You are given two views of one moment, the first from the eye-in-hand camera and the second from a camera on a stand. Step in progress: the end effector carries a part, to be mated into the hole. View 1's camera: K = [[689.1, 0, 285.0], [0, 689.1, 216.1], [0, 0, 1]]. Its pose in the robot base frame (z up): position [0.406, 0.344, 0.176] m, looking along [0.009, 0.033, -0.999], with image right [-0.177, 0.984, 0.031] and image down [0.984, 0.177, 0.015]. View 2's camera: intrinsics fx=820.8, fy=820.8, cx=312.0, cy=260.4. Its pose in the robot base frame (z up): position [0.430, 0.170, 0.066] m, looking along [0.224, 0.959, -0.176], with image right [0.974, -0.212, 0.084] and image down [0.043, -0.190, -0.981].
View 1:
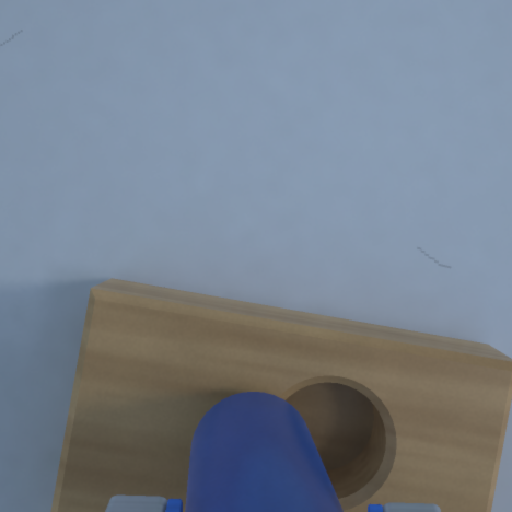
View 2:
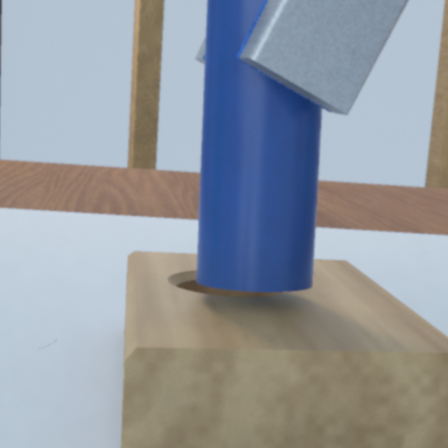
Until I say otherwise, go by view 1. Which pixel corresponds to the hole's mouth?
(328, 444)
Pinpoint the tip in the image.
(251, 452)
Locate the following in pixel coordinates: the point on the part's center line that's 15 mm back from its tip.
(256, 479)
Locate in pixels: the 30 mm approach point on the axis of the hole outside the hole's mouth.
(343, 502)
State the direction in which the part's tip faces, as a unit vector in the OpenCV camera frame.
[-0.10, -0.01, 0.99]
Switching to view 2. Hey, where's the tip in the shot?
(254, 283)
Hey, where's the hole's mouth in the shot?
(230, 282)
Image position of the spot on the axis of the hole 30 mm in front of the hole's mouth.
(239, 160)
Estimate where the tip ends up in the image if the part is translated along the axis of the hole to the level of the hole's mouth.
(253, 298)
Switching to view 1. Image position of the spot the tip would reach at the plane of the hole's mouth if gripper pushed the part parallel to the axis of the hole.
(252, 446)
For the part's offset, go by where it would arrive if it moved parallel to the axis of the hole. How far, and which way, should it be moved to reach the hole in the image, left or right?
16.9 mm right
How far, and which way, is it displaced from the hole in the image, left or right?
16.9 mm left
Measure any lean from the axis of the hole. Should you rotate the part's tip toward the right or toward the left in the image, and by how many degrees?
Toward the right, 4°
